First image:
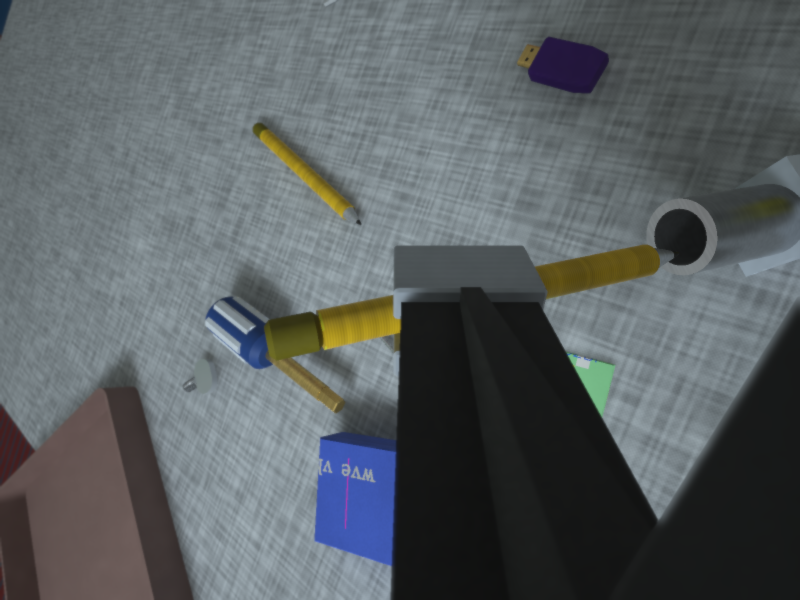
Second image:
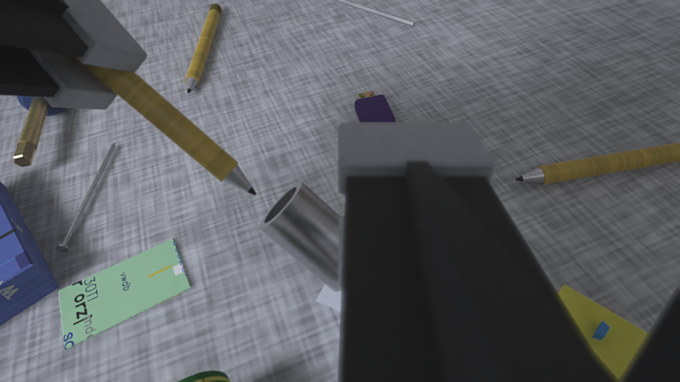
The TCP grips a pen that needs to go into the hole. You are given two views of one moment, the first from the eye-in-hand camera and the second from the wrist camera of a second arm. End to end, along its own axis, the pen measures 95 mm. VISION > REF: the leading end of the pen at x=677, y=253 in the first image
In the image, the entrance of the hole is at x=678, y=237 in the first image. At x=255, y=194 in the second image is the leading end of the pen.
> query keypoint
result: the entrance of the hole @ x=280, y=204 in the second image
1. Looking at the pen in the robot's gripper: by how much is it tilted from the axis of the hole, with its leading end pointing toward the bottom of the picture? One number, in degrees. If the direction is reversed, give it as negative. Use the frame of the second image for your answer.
0
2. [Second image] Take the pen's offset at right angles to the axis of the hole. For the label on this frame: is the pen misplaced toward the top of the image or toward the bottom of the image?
Bottom
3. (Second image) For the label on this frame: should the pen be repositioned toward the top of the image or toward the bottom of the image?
Top
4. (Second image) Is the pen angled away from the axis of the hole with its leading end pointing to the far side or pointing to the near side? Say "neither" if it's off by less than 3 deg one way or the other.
neither
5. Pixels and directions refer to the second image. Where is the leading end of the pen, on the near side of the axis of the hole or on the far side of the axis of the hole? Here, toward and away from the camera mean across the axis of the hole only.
Near side
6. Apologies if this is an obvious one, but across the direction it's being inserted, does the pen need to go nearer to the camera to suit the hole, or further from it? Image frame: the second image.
further
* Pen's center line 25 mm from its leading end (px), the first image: x=591, y=271
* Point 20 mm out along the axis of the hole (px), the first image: x=616, y=250
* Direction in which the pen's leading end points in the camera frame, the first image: [0.94, -0.19, 0.28]
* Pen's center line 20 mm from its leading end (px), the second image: x=200, y=146
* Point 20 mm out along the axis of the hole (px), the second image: x=229, y=160
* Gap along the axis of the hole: 8 mm
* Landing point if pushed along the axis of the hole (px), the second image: x=278, y=213
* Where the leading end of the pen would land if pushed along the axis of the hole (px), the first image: x=704, y=247
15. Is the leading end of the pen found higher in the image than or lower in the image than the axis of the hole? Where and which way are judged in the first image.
Lower
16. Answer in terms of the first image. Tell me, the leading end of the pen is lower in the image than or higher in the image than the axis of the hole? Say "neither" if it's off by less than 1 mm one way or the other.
Lower
